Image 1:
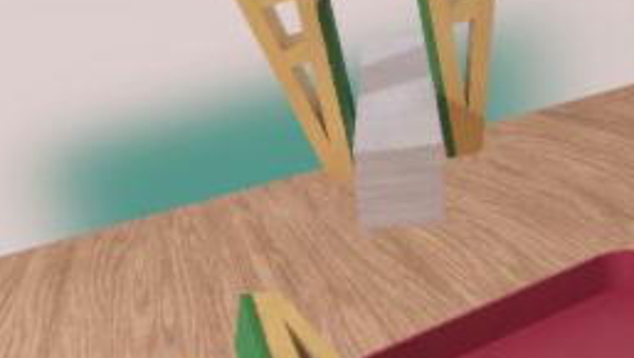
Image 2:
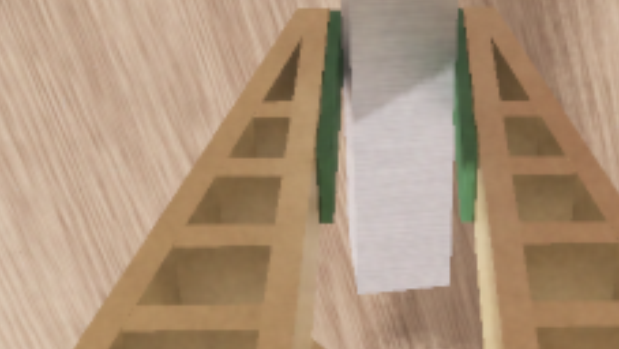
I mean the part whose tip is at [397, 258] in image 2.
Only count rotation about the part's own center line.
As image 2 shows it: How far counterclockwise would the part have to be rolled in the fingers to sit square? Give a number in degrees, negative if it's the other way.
-7
